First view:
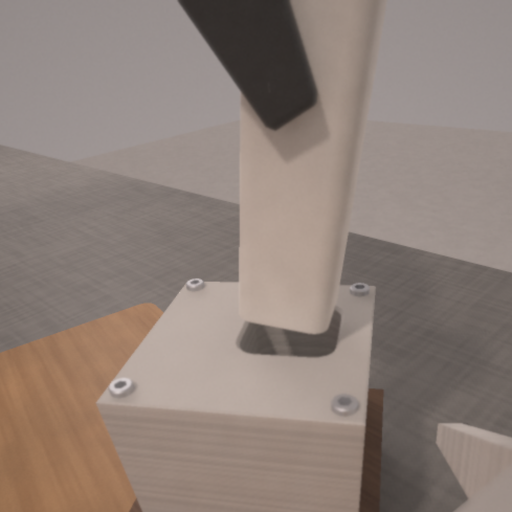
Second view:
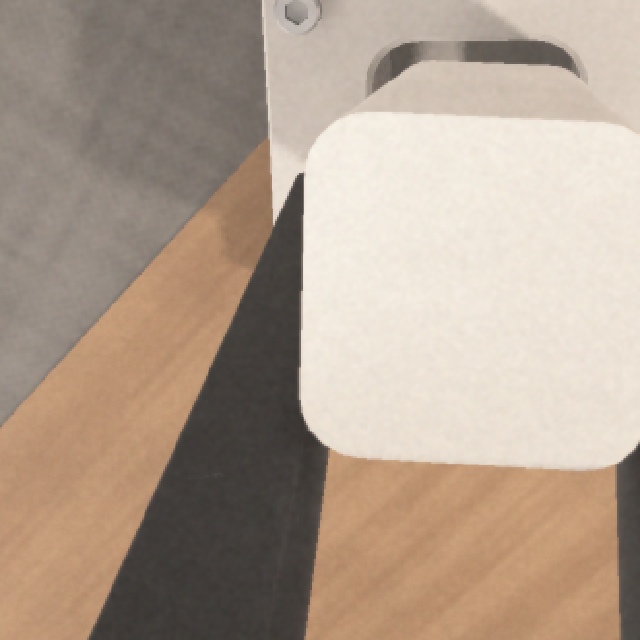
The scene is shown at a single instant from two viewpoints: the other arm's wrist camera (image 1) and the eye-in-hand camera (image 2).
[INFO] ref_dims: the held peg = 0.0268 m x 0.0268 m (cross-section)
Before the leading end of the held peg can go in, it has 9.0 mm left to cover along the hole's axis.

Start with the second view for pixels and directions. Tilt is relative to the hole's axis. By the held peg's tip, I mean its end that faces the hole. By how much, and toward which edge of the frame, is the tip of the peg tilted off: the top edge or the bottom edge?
8° toward the bottom edge
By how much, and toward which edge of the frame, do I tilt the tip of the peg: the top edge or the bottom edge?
8° toward the top edge
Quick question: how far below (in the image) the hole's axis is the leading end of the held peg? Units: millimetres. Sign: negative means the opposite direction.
-0.2
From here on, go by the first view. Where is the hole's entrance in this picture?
(291, 327)
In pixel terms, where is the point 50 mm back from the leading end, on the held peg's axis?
(307, 117)
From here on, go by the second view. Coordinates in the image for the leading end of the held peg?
(487, 158)
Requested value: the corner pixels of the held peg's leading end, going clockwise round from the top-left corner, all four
(396, 58), (588, 67), (576, 256), (389, 246)
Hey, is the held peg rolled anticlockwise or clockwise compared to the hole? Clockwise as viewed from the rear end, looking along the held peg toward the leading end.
Clockwise
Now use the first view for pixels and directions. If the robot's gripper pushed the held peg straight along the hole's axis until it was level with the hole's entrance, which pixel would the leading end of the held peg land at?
(291, 330)
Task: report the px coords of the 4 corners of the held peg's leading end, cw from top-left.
(260, 278), (339, 292), (325, 336), (234, 319)
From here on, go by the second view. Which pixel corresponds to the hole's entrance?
(476, 144)
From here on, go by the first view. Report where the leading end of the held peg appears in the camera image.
(290, 304)
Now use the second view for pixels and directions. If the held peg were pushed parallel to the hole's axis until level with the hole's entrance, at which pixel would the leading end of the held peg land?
(488, 143)
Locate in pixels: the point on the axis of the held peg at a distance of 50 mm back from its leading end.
(484, 212)
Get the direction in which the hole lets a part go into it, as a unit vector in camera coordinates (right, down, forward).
[0.07, -0.31, 0.95]
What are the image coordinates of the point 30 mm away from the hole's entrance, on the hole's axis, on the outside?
(470, 200)
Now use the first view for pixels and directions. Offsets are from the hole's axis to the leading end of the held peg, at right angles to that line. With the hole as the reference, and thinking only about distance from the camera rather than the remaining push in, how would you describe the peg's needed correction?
Further from the camera
